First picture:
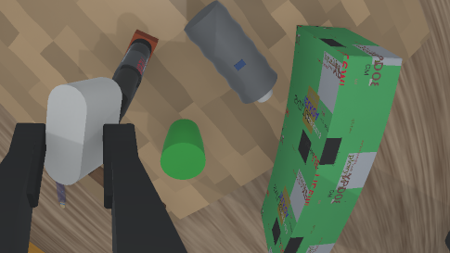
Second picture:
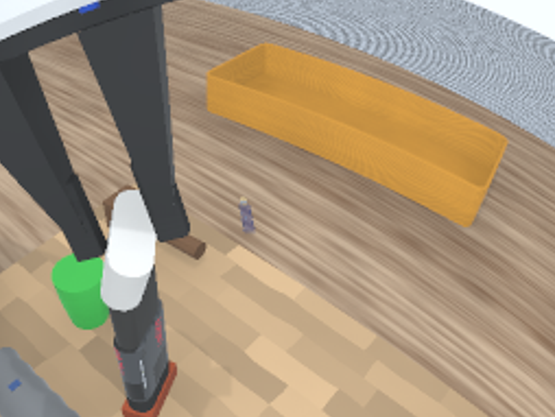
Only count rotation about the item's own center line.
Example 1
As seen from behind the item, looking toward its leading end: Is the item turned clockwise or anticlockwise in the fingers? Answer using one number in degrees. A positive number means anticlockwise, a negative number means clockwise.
-7
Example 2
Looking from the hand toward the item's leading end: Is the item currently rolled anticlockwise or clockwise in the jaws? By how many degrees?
clockwise, 7 degrees
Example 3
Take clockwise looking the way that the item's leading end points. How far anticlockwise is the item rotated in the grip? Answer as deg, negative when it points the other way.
-7
